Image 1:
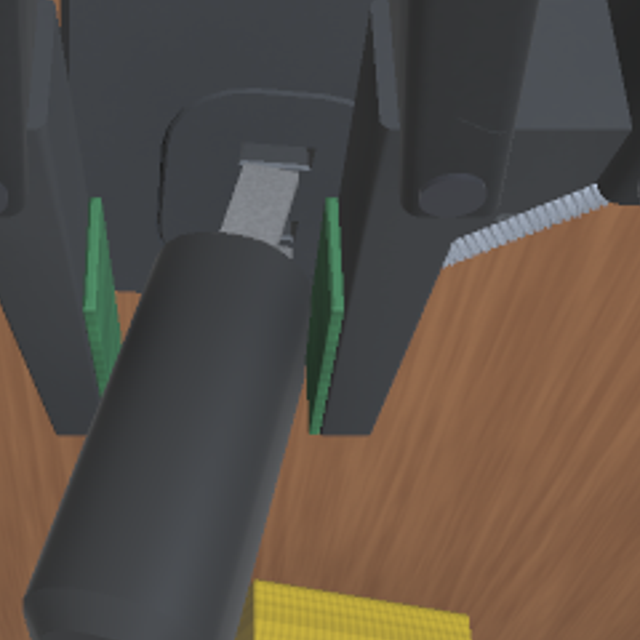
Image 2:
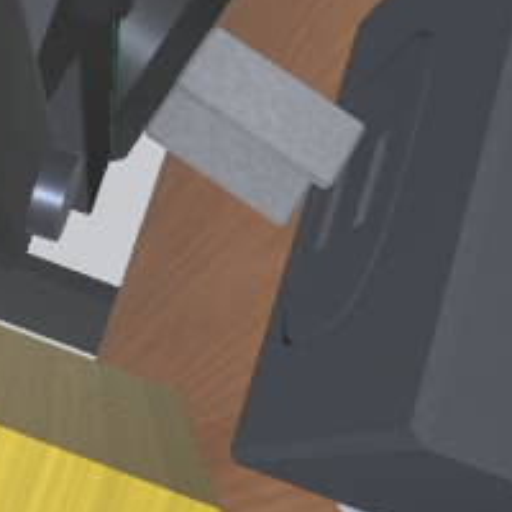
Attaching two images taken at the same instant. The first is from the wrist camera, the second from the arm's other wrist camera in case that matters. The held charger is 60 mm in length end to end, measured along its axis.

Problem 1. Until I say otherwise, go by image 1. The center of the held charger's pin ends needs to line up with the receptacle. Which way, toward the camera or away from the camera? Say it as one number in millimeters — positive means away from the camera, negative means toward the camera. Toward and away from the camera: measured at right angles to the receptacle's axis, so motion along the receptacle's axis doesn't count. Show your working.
Image 1: tip at [269, 208], receptacle at [269, 194]
Image 2: tip at [323, 180], receptacle at [351, 191]
Let g be the gap along the axis, d the offset away from image 1's camera, and s the offset to the right in image 1
s ≈ 0.0 mm
In image 1 it looks 1.7 mm out along the axis: 0.74 g + 0.67 d = 1.7
In image 2 it looks 2.5 mm out along the axis: 0.98 g + 0.18 d - 0.08 s = 2.5
Solving: g = 2.6 mm, d = -0.4 mm
So: 0.4

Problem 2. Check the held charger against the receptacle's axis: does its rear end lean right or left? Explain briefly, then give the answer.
Tip at [269, 208]
50 mm back along its center line: [147, 587]
If it were straight, that would be at [276, 611]
The difference has a component of 128.7 px left
At about 10.71 px/mm, that's 128.7 / 10.71 = 12.0 mm
Its rear end leans asin(12.0 / 50) = 14° that way, so its tip points right
So: Left

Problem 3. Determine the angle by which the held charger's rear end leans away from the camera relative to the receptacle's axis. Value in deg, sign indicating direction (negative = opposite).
-3

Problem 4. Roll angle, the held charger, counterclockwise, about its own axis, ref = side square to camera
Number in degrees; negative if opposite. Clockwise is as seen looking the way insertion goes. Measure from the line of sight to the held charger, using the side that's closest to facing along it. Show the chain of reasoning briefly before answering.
Across its tip, its midline runs from [243, 203] to [296, 213]
Square to the camera, that would run from [244, 200] to [295, 217]
So it's rolled about 10° counterclockwise
So: 10

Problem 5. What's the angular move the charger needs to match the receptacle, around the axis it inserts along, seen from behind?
6 degrees clockwise

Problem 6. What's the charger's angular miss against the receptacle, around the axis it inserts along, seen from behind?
6 degrees counterclockwise
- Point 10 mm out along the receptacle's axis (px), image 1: [270, 259]
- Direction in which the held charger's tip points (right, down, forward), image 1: [0.26, -0.77, 0.58]
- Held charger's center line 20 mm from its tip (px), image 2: [133, 51]
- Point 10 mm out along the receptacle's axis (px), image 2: [243, 151]
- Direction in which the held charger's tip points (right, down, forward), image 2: [0.83, 0.55, -0.10]
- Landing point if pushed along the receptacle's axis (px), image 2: [352, 190]
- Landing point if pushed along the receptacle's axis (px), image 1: [269, 191]

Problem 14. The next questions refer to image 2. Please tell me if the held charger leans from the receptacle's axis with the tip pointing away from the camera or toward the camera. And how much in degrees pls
Toward, 3°
